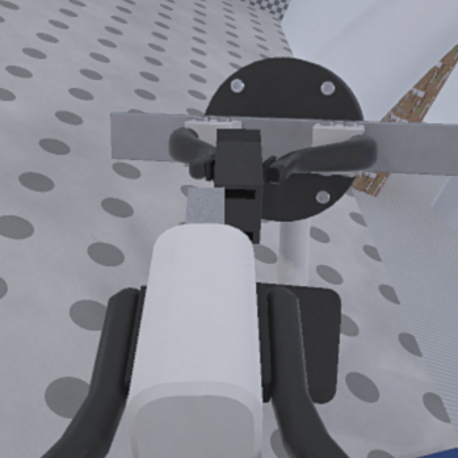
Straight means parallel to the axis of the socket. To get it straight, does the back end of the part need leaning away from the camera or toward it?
Away from the camera

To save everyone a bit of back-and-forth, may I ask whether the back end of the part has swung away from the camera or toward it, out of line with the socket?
Toward

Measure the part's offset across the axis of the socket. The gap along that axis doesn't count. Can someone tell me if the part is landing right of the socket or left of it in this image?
It's landing left of it.

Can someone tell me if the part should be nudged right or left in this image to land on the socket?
It should be nudged right.

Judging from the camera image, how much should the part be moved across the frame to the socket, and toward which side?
6.2 mm toward the right

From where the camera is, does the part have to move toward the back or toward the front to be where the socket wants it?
back

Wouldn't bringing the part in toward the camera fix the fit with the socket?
No

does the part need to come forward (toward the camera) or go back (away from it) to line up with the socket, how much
back, 18.9 mm
